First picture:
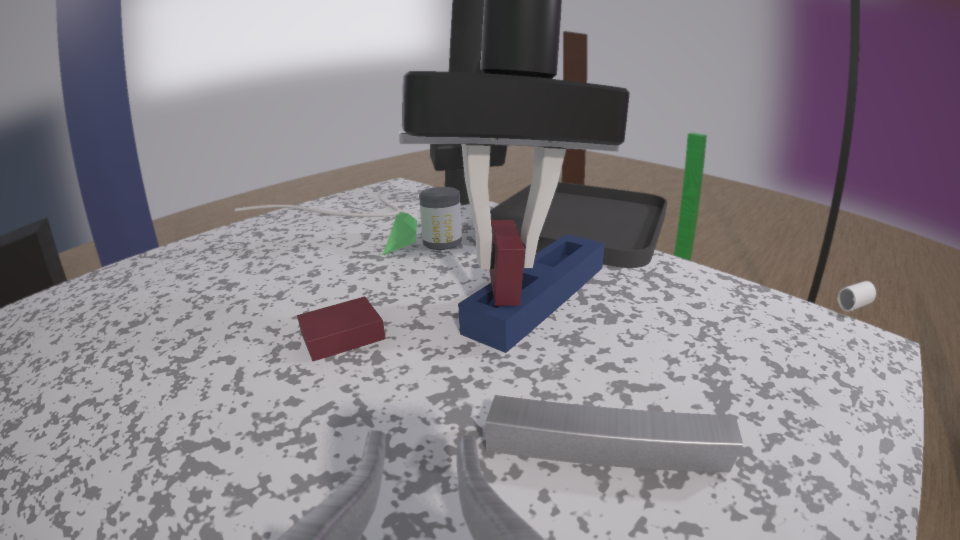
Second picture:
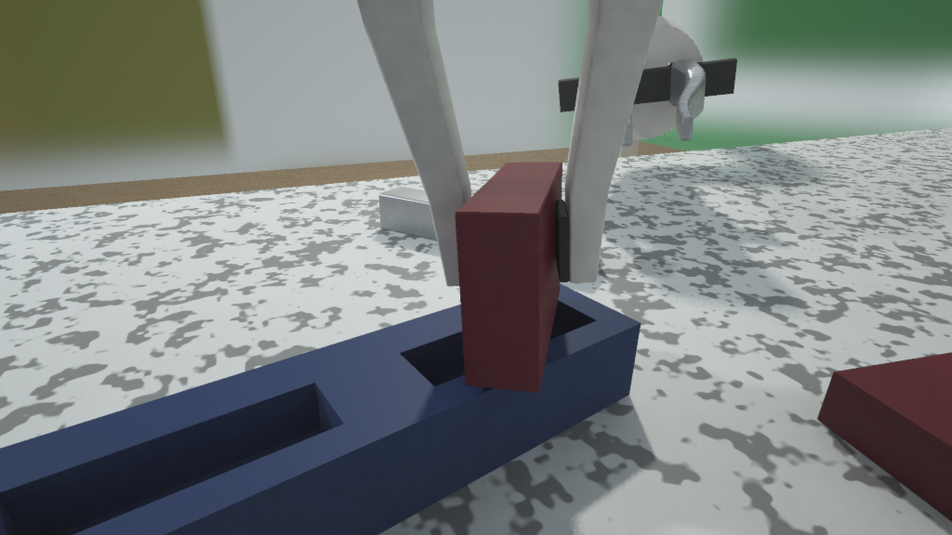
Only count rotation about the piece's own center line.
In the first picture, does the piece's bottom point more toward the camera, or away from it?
Away

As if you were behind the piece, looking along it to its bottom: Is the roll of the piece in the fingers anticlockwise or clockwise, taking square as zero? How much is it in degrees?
Clockwise, 8°

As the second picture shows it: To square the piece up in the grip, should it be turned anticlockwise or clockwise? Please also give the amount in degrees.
Anticlockwise, 8°

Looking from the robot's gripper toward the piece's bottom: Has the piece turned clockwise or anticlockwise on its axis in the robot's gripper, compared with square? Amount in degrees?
Clockwise, 8°

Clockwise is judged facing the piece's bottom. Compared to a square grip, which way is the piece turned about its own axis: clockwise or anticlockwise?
Anticlockwise
